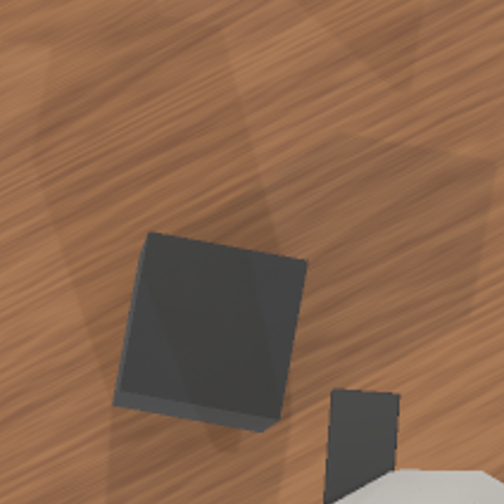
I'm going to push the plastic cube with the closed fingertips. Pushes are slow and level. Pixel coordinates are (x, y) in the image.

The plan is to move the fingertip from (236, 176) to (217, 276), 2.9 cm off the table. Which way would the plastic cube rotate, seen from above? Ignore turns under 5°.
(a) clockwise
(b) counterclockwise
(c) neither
c
